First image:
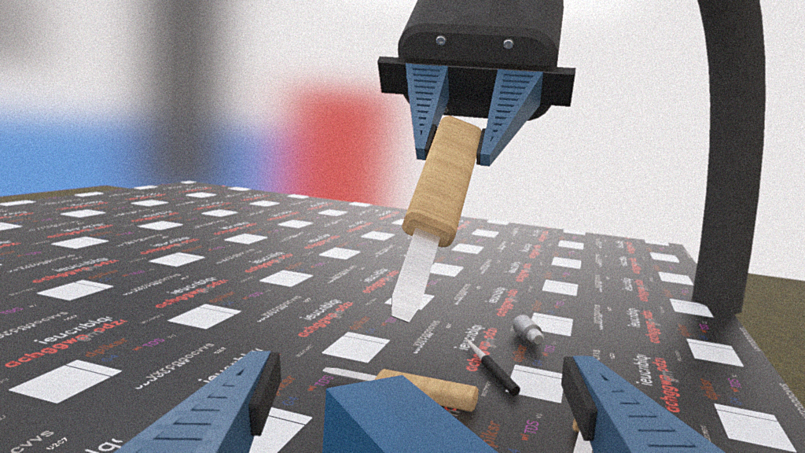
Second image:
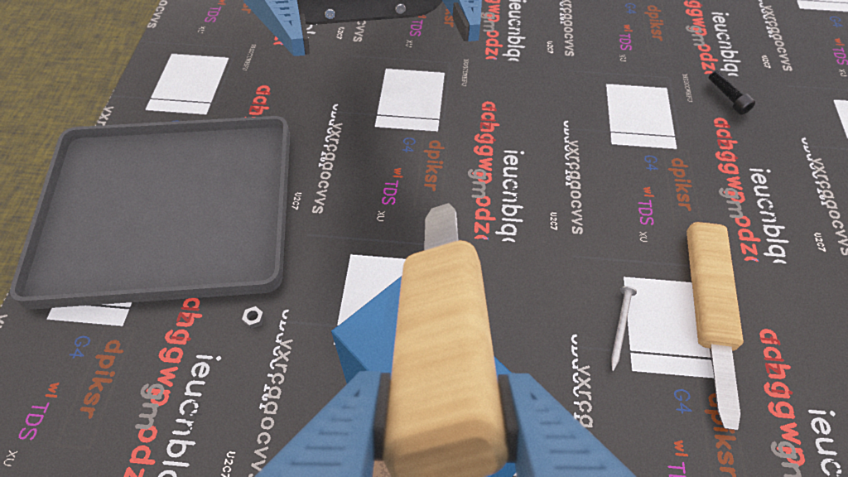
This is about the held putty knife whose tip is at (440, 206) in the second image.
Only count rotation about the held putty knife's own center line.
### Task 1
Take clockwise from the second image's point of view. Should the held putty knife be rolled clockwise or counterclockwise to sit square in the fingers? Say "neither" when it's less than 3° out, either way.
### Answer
Clockwise
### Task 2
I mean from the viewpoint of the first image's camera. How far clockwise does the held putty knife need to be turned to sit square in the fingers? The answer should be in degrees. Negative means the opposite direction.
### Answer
-20
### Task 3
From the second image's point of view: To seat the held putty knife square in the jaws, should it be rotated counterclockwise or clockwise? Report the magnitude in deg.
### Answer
Clockwise, 20°
